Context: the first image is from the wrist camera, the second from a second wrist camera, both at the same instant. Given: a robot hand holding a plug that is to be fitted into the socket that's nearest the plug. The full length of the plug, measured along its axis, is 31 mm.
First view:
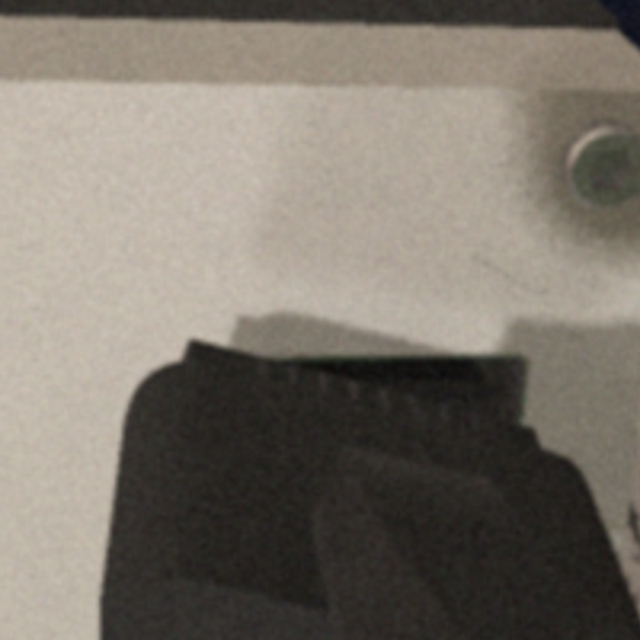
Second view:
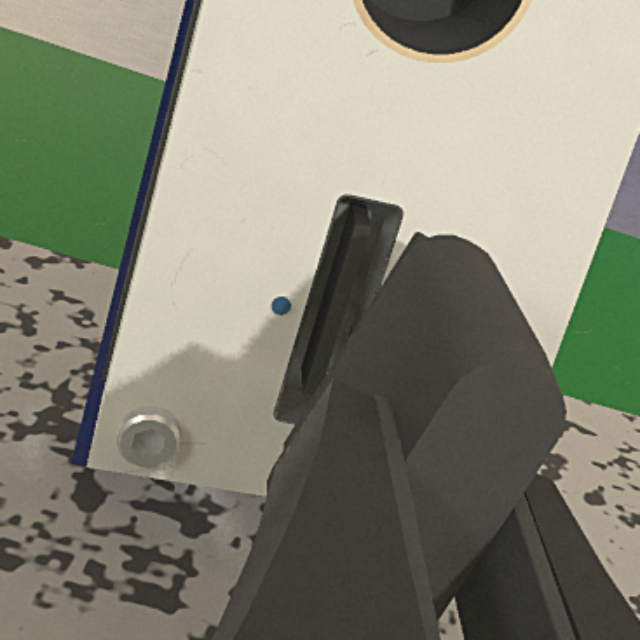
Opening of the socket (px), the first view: (352,397)
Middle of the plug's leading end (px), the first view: (353,417)
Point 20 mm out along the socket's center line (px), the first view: (392,545)
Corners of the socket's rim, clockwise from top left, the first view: (177,361), (525,357), (518,431), (175,438)
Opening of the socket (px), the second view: (337,316)
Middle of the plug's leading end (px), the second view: (372,350)
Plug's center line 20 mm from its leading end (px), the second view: (400,460)
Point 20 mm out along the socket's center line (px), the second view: (352,424)
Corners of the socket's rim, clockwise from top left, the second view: (341,195), (402,209), (332,428), (274,418)
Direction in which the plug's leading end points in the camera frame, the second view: [-0.17, -0.27, 0.95]
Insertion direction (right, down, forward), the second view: [-0.15, -0.32, 0.93]
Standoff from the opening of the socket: 8.1 mm
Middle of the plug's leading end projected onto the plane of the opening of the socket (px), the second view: (365,312)
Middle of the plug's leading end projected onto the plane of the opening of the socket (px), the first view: (339,364)

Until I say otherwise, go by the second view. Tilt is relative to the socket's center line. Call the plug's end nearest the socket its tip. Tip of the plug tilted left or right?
Left

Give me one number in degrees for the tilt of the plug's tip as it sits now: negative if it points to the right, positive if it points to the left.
+2°

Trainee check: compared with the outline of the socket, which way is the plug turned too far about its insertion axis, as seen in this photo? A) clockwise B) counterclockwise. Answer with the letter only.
A

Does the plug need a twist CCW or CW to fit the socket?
It needs a 15° twist CCW.

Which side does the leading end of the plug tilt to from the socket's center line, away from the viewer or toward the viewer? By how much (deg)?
3° away
